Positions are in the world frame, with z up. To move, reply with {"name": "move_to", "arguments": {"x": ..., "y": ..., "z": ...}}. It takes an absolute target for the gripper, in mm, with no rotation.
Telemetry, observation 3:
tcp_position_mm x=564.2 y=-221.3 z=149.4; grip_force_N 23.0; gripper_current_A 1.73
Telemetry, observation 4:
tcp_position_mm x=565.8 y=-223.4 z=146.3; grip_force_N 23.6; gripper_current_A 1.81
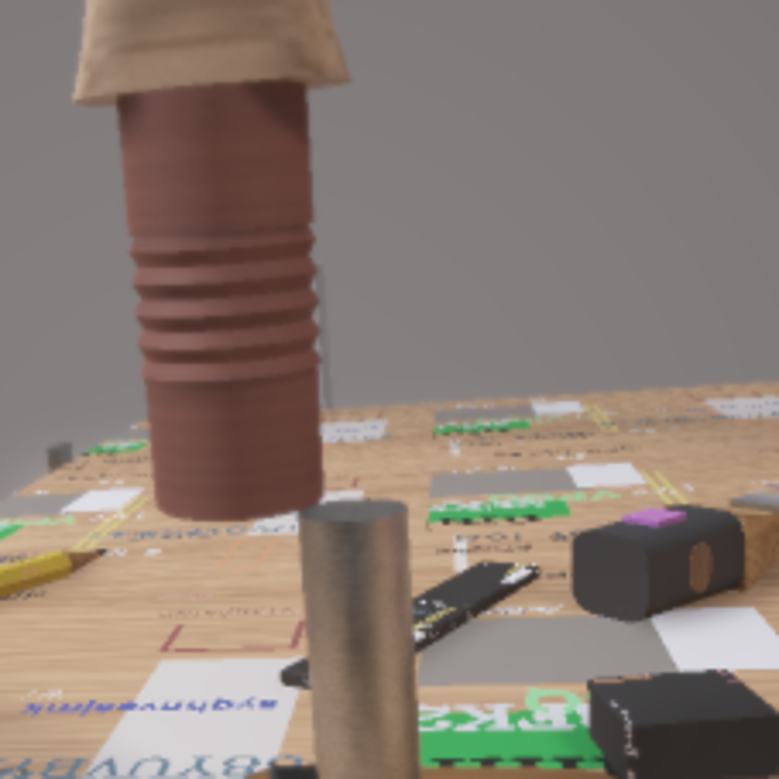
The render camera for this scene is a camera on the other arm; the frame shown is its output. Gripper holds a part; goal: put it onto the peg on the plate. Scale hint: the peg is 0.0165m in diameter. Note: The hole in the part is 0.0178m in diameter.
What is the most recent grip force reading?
23.6 N
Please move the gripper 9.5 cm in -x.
{"name": "move_to", "arguments": {"x": 470.8, "y": -223.4, "z": 146.3}}
